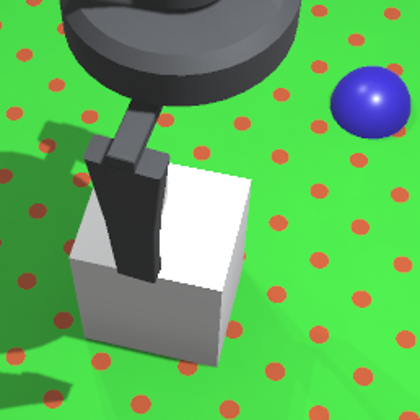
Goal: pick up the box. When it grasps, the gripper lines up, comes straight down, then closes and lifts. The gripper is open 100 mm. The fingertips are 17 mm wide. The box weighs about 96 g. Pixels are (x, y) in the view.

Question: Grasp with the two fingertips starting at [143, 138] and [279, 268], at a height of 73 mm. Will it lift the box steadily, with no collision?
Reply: No
